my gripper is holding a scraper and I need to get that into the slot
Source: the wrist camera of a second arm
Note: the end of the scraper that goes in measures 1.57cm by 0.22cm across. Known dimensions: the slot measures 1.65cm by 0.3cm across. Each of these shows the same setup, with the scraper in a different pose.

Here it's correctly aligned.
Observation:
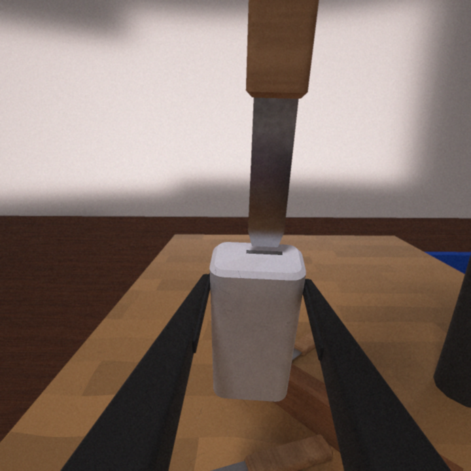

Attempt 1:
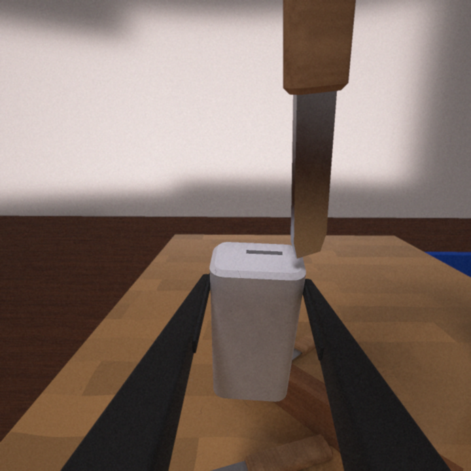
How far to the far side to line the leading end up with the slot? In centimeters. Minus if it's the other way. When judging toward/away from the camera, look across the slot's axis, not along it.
0.7
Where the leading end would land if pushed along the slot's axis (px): [306, 266]
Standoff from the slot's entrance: 0.6 cm

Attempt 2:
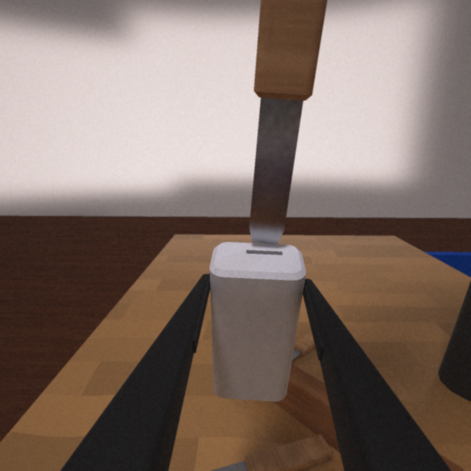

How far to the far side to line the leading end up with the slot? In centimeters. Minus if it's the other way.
-0.4
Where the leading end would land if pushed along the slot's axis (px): [264, 247]
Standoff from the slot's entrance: 0.2 cm

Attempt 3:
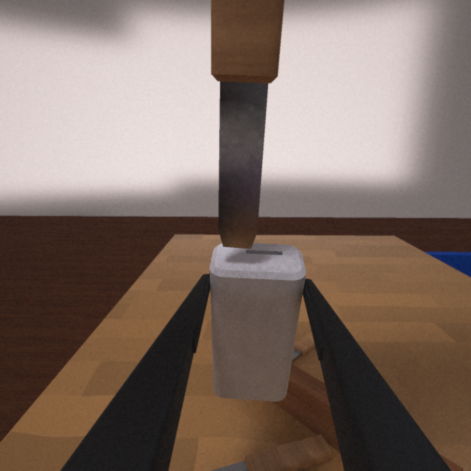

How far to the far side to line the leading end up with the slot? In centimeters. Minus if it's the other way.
1.0
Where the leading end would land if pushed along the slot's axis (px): [236, 264]
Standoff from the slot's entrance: 0.9 cm

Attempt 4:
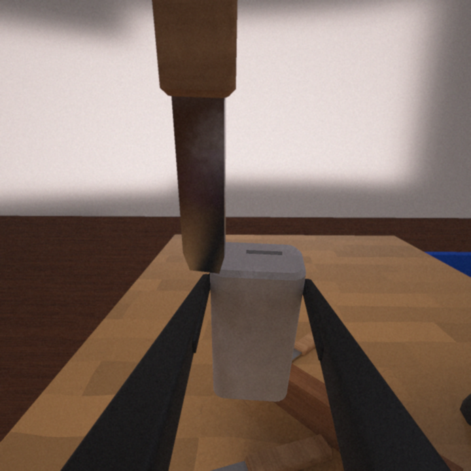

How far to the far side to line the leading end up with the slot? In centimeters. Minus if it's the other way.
2.3
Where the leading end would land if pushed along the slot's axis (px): [205, 283]
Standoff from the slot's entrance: 0.6 cm

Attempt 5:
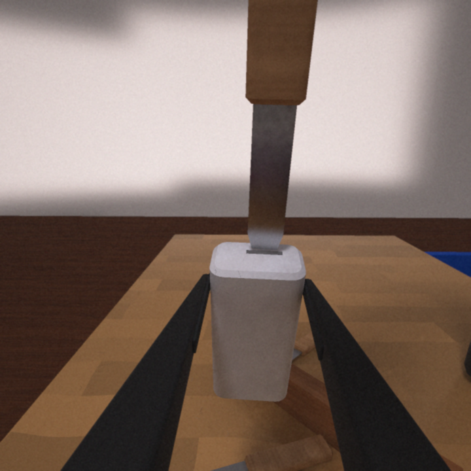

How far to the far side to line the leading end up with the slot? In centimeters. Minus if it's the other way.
-0.2
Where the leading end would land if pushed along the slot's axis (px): [264, 250]
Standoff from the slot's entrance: 0.1 cm

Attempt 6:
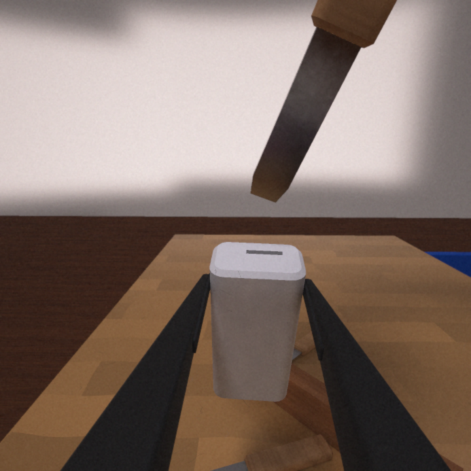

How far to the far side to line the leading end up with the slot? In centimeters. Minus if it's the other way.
-0.4
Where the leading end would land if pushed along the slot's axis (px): [259, 247]
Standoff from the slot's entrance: 2.5 cm

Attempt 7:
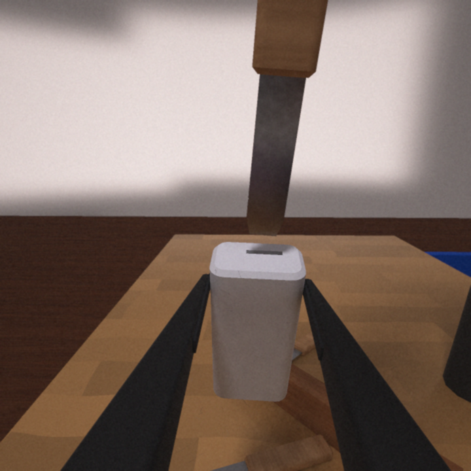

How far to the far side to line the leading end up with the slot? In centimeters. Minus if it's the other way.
0.2
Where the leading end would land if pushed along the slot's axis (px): [261, 254]
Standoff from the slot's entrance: 1.0 cm
